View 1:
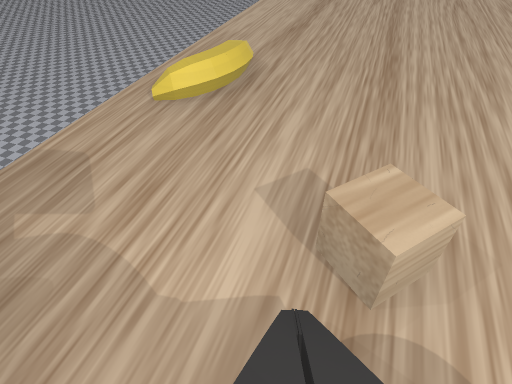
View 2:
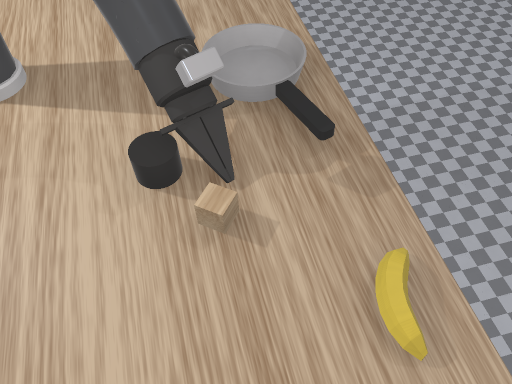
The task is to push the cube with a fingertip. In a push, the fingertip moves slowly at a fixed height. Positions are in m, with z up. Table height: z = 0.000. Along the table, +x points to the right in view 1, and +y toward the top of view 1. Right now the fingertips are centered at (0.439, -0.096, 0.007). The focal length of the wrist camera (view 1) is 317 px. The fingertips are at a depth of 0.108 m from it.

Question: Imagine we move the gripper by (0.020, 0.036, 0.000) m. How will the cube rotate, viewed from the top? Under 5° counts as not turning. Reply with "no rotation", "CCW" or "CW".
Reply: CW
